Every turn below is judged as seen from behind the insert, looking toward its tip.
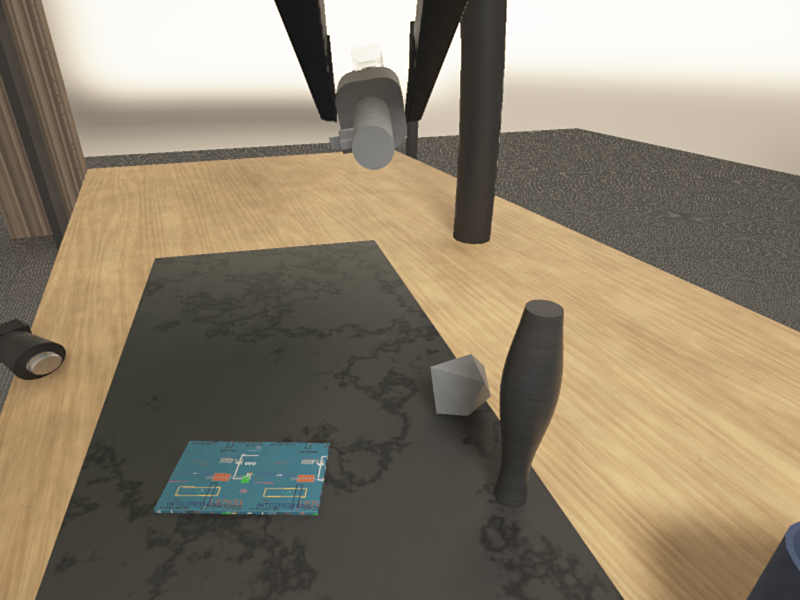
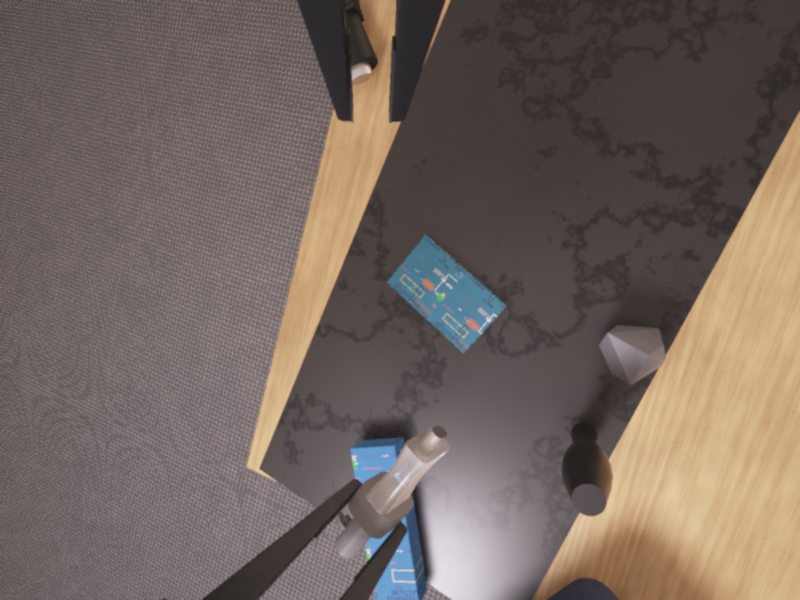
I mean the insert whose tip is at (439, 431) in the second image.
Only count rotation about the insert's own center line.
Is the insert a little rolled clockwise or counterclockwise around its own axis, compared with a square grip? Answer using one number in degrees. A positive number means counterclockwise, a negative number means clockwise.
9

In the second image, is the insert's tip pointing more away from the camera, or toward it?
Toward

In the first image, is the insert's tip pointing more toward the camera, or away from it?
Away
